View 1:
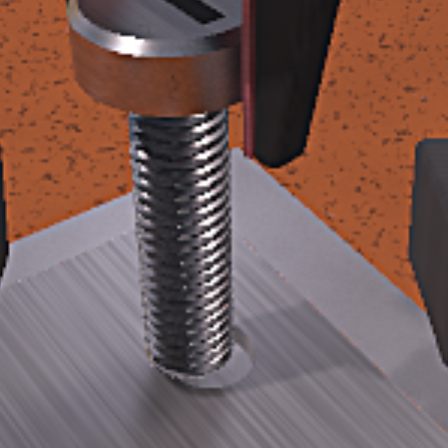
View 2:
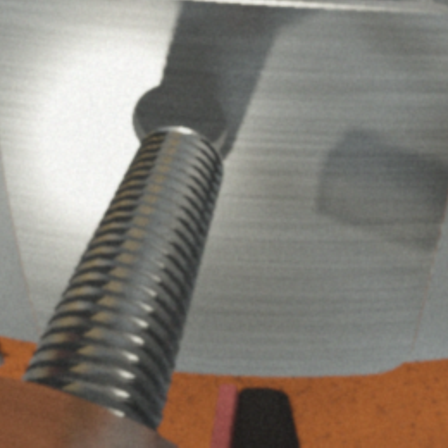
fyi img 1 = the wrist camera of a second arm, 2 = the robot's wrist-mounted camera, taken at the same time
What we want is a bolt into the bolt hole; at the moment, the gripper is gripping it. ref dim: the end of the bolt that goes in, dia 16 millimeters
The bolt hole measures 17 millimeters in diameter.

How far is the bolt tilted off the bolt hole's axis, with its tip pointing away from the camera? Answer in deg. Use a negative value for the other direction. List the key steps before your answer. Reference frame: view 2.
If it were straight, the bolt would be seen about 34° from end-on
It's seen about 36° from end-on
Its tail end leans 36 - 34 = 2° further from the camera, so its tip points nearer to the camera
Answer: -2
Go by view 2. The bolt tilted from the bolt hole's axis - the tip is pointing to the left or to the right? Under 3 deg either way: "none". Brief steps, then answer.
Tip at (180, 163)
50 mm back along its center line: (92, 399)
If it were straight, that would be at (138, 403)
The difference has a component of 46.4 px to the left
At about 9.45 px/mm, that's 46.4 / 9.45 = 4.9 mm
Its tail end leans asin(4.9 / 50) = 6° that way, so its tip points to the right
Answer: Right
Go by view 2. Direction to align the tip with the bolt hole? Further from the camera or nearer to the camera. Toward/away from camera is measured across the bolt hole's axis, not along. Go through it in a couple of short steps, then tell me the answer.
View 2: tip at (180, 163), bolt hole at (178, 125)
View 1: tip at (189, 349), bolt hole at (208, 351)
Let g be the gap along the axis, d the offset away from view 2's camera, and s the offset to the right in view 2
s ≈ 1.7 mm
In view 2 it looks 6.4 mm out along the axis: 0.5 g + 0.86 d - 0.01 s = 6.4
In view 1 it looks 0.2 mm out along the axis: 0.66 g - 0.35 d - 0.66 s = 0.2
Solving: g = 4.6 mm, d = 4.8 mm
Answer: Nearer
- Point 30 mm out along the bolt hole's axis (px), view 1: (217, 231)
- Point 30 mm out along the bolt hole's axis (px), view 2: (153, 232)
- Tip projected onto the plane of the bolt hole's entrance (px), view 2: (183, 149)
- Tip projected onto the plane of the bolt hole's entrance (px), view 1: (188, 366)
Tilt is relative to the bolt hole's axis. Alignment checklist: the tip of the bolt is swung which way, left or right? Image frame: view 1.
right
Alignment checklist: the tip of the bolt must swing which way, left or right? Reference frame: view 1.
left
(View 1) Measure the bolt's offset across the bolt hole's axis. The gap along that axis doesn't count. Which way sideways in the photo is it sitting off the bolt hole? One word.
left
